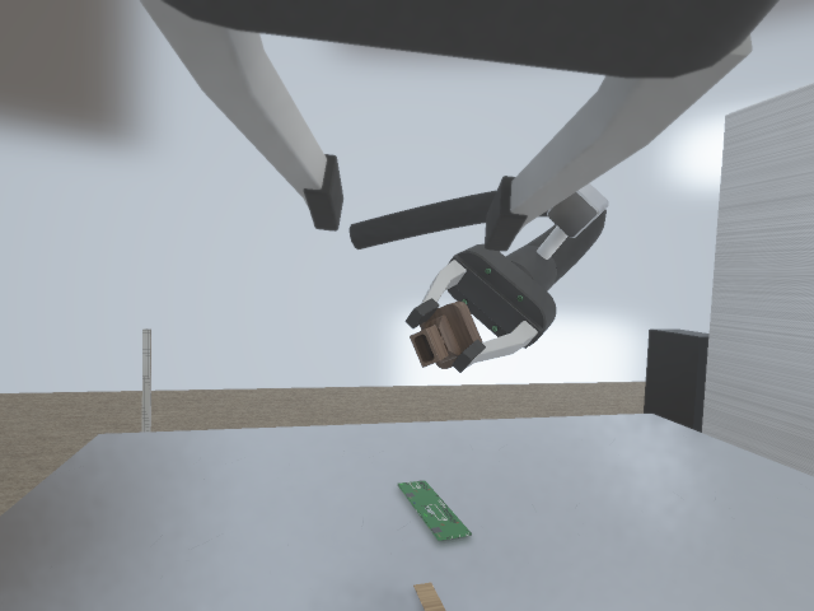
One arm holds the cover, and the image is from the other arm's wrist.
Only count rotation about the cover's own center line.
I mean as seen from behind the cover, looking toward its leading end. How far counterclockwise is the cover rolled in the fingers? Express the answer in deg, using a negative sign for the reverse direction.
+26
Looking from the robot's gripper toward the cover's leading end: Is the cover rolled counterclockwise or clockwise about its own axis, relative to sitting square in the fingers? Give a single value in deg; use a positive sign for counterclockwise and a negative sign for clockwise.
+26
